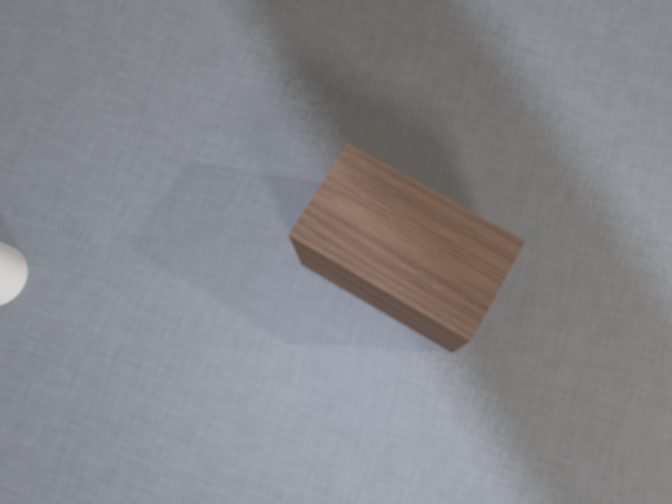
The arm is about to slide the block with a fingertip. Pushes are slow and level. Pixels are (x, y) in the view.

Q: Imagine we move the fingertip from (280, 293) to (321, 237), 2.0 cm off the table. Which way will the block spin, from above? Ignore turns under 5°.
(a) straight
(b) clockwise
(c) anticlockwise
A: b
